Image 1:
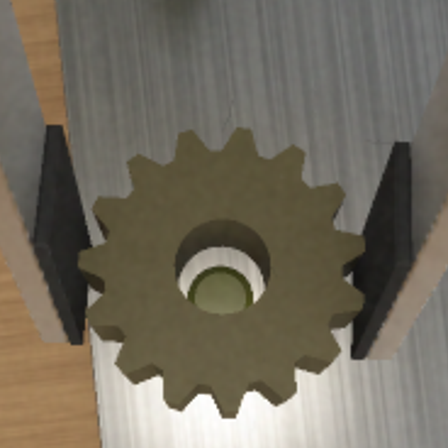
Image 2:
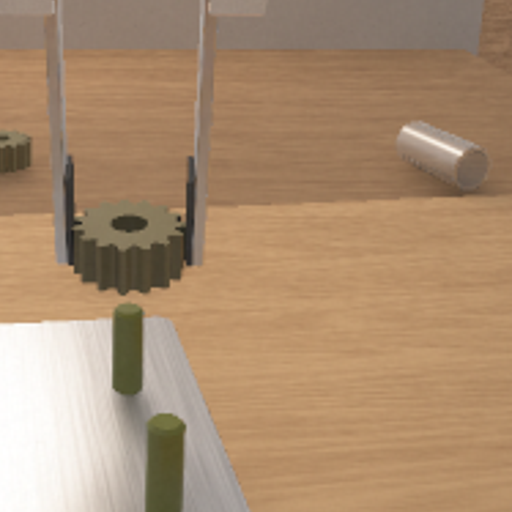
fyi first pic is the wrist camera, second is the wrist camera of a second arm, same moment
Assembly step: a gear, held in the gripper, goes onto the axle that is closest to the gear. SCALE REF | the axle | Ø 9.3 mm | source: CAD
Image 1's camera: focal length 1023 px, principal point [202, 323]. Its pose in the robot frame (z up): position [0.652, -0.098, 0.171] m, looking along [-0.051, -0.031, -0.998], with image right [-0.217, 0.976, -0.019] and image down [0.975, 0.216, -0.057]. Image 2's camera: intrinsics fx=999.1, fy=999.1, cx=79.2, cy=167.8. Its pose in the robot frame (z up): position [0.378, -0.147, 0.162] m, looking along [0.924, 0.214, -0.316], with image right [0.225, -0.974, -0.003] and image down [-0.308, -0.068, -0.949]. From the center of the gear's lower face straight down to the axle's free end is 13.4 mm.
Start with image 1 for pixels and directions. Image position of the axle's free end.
[220, 298]
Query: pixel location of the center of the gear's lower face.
[221, 288]
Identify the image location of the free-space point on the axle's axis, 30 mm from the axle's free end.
[220, 276]
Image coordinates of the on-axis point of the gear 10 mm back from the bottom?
[222, 273]
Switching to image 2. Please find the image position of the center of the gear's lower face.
[128, 266]
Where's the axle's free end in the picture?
[128, 308]
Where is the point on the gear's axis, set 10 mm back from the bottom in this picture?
[129, 236]
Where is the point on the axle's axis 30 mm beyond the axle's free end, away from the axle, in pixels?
[130, 213]
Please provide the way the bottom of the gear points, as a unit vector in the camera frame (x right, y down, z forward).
[0.02, 0.92, 0.40]
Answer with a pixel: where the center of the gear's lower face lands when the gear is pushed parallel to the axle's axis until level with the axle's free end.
[128, 308]
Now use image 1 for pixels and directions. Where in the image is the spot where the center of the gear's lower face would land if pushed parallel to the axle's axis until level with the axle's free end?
[221, 297]
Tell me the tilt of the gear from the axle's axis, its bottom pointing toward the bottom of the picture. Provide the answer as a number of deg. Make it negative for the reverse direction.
5
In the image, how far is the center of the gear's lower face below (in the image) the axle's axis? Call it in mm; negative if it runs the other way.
0
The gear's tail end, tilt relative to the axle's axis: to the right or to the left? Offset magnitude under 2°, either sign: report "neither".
neither
